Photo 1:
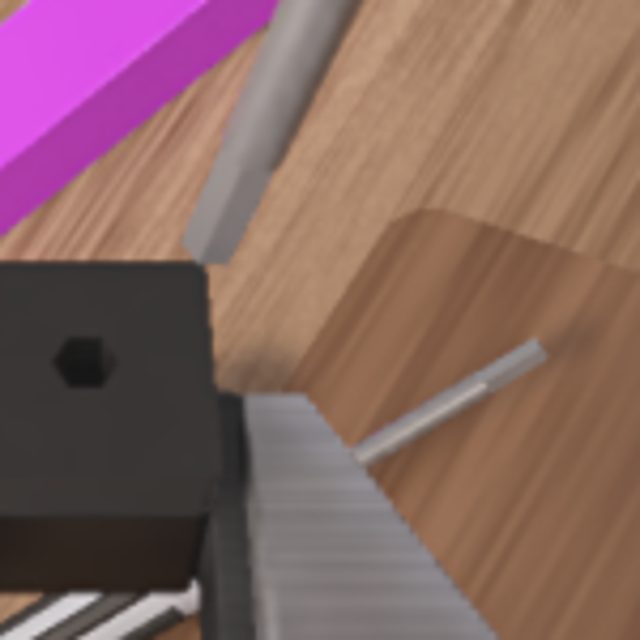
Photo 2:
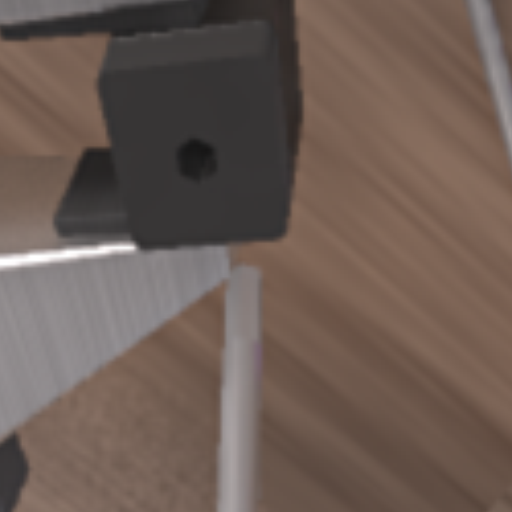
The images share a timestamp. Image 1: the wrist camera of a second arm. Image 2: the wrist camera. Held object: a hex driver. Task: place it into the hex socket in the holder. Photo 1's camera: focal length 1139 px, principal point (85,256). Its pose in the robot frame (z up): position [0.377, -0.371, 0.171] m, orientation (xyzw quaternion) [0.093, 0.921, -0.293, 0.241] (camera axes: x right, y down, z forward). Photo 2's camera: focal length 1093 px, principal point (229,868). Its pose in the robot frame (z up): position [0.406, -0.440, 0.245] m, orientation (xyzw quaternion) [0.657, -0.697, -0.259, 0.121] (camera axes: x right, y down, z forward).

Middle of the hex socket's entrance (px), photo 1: (85,361)
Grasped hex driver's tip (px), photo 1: (208,246)
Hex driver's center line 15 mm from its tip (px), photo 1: (280,90)
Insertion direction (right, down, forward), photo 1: [0.00, 0.58, 0.82]
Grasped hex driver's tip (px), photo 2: (245,277)
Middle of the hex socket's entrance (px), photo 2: (196,160)
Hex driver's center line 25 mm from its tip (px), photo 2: (239,471)
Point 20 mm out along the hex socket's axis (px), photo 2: (171,278)
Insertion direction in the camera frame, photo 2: [0.11, -0.88, 0.47]
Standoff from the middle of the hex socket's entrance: 0.75 cm
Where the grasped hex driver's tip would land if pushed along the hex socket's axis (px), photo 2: (251,235)
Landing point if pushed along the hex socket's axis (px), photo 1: (199,305)

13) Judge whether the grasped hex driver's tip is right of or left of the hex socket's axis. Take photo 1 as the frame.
Right

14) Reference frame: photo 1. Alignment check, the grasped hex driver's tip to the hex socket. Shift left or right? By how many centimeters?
Left, 0.80 cm

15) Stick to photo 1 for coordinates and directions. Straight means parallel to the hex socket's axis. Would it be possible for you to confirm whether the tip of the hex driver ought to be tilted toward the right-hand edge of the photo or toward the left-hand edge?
It ought to be tilted toward the right-hand edge.

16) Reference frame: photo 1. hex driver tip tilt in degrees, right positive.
-11.0

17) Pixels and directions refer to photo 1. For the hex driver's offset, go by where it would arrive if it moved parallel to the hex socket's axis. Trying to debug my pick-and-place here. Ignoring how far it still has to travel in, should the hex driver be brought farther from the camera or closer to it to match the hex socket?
Closer

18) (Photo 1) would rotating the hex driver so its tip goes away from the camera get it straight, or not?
yes

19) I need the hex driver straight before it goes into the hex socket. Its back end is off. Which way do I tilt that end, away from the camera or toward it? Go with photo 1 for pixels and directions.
Toward the camera.

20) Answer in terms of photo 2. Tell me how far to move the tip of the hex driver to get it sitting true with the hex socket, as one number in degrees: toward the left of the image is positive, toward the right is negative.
-6.3°

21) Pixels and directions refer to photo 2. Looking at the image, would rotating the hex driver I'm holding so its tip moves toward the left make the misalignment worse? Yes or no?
Yes

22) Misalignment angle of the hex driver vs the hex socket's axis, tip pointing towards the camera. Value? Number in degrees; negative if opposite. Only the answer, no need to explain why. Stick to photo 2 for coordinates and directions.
+9.8

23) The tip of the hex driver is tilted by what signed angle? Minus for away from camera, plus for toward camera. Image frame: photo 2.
+9.8°
